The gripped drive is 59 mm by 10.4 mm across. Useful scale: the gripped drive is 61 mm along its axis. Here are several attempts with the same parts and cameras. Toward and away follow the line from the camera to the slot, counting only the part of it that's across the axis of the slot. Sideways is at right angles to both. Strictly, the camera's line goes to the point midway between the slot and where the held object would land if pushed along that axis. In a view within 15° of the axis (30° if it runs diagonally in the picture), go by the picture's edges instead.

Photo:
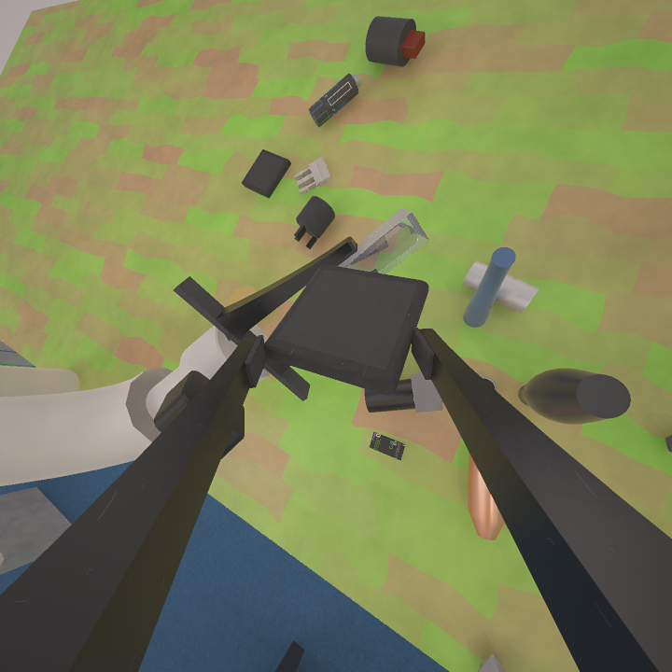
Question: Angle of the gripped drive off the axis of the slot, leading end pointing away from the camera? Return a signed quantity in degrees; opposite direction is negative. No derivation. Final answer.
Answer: -6
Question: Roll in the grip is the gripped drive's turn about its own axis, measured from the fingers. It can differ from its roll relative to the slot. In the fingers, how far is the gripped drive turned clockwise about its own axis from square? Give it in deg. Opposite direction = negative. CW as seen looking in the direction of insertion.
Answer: -5
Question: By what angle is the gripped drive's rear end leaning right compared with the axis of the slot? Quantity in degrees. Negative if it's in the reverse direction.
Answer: -34
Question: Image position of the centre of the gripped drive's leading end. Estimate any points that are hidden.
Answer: (371, 278)
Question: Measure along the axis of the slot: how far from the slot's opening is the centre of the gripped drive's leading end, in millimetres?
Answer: 19 mm

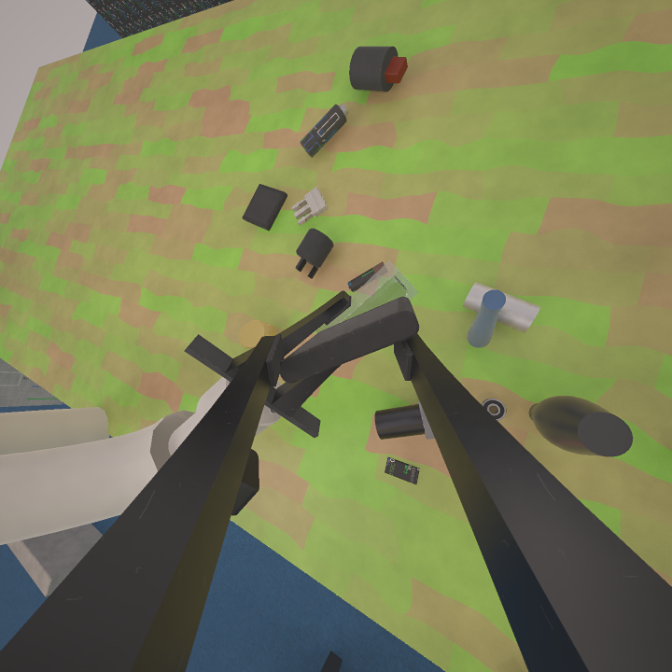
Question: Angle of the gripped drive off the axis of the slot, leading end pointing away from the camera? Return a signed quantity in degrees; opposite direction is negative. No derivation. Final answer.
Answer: +19
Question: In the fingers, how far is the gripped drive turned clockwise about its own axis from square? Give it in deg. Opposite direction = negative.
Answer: -22
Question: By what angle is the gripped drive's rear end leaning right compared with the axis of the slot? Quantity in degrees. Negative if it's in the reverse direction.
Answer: -9
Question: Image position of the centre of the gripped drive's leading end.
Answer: (362, 322)
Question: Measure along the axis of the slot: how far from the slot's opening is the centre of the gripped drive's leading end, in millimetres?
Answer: 6 mm

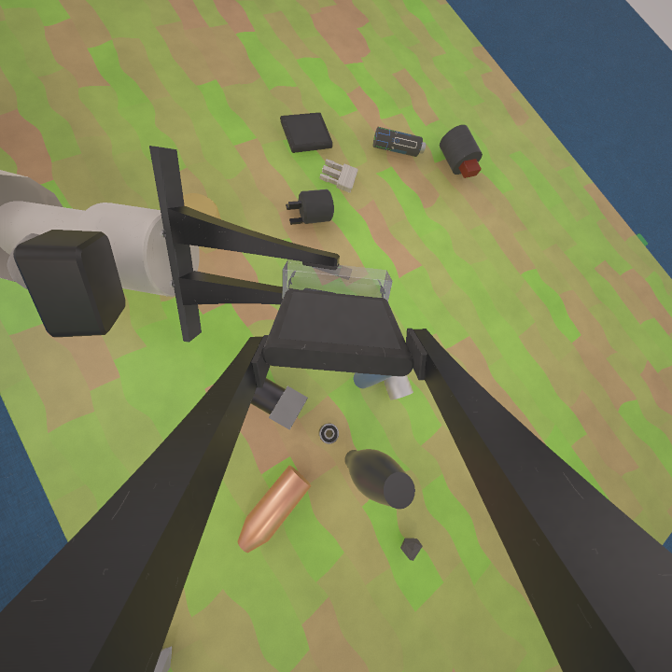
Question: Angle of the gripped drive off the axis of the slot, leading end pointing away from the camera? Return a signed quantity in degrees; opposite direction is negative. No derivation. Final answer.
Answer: 0
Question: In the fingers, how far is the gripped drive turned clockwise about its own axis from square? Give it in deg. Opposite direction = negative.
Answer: +9
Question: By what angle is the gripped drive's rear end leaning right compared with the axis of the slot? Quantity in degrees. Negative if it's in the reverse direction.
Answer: 0
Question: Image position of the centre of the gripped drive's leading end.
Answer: (336, 301)
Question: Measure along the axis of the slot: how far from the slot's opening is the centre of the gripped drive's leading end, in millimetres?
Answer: 18 mm

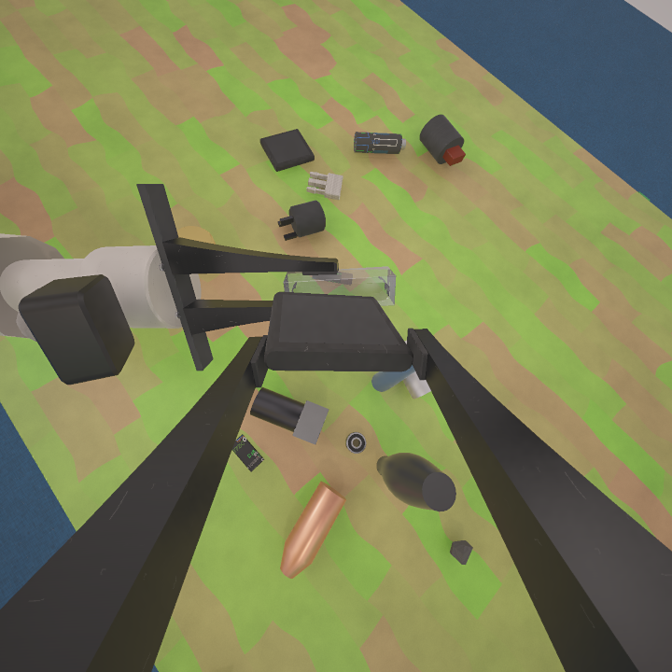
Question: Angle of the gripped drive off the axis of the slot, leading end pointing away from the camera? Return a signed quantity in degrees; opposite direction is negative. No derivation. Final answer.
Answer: -2
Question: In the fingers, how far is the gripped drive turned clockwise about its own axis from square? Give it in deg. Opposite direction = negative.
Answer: +9
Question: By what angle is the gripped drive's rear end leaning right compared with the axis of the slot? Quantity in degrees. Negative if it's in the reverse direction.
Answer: +4
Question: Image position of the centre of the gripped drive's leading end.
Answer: (326, 302)
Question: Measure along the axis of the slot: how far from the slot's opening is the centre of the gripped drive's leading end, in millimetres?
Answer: 13 mm

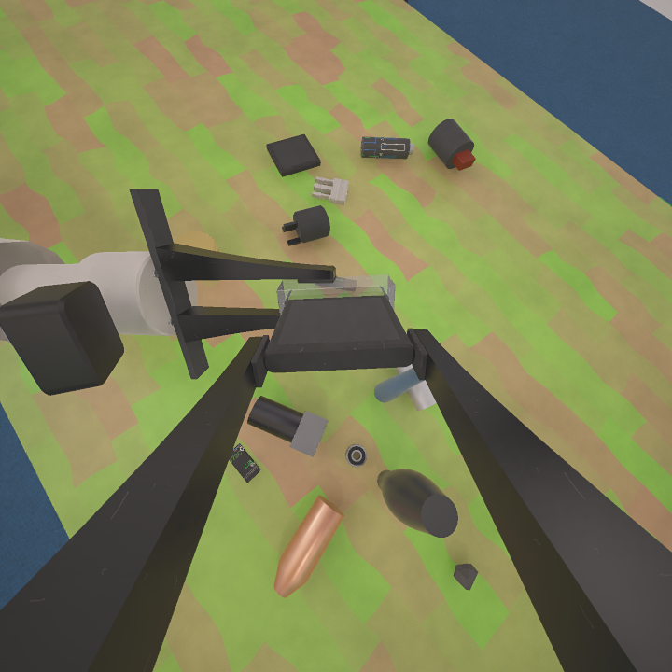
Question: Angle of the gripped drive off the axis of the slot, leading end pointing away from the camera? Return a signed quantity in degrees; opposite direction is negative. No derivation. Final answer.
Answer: 0
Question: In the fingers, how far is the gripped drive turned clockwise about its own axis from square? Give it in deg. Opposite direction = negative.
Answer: 0
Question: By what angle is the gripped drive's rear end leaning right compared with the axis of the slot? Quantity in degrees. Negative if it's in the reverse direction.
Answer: 0
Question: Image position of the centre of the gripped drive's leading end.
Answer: (336, 305)
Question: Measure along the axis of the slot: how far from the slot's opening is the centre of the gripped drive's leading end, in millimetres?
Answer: 3 mm
